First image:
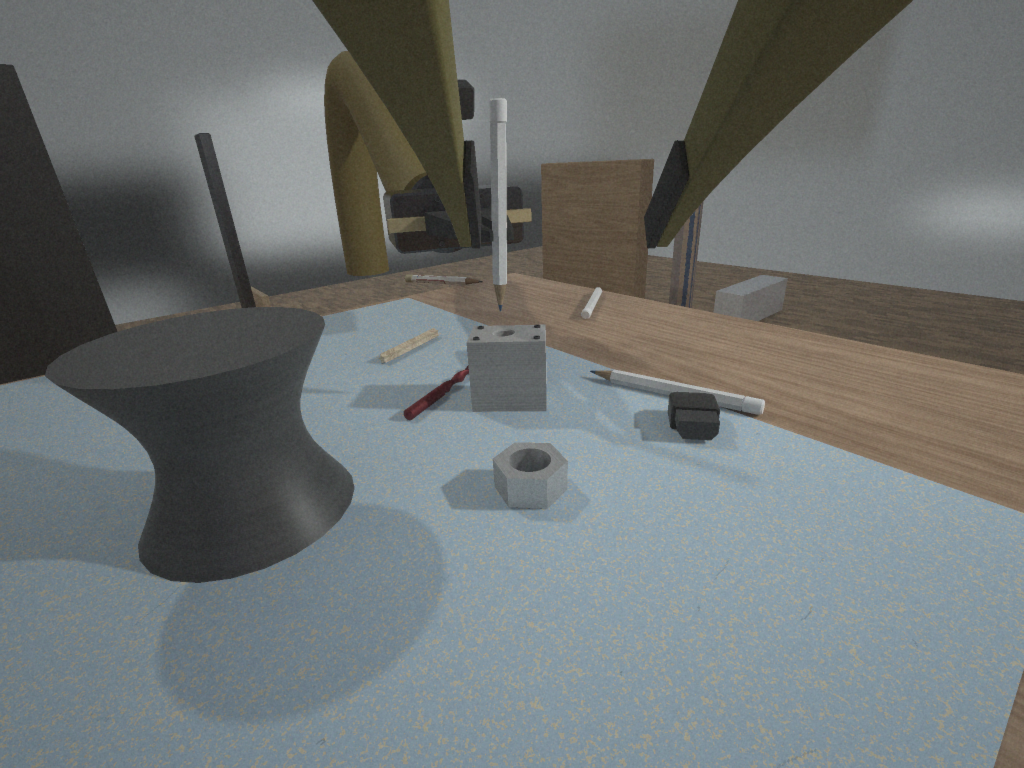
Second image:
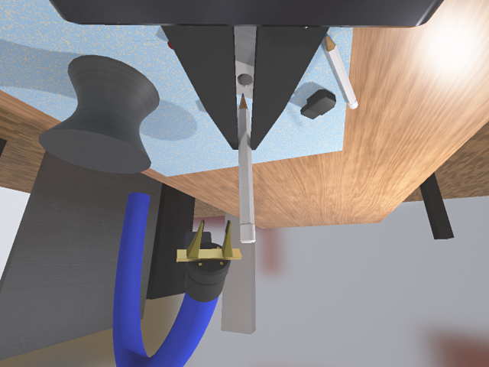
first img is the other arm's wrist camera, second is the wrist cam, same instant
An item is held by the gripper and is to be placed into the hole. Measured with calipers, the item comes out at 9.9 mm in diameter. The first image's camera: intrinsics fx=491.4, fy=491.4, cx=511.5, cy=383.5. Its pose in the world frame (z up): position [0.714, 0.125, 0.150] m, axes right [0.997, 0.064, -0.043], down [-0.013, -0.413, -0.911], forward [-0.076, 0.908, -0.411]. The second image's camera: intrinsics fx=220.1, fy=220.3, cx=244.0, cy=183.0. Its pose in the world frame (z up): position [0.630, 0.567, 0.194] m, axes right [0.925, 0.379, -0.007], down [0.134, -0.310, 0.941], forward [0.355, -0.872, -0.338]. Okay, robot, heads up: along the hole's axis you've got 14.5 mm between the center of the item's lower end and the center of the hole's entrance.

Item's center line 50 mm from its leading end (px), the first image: [499, 230]

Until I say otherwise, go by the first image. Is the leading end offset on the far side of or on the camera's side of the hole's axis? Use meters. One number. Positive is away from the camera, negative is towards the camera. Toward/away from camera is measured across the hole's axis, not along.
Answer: 0.000
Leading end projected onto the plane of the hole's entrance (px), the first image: [501, 332]
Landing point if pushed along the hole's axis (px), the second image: [242, 79]
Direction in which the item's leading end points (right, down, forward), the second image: [-0.03, -0.95, 0.32]
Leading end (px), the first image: [500, 311]
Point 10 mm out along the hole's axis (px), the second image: [244, 89]
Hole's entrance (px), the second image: [244, 80]

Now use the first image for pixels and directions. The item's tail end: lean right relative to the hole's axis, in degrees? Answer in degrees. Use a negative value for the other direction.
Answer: 2

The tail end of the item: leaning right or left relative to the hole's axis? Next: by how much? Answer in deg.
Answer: Right, 2 deg
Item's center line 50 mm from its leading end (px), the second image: [244, 147]
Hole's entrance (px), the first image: [503, 332]
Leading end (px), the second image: [242, 93]
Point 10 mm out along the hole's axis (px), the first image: [502, 317]

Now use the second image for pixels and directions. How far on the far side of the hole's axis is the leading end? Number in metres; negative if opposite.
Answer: -0.001
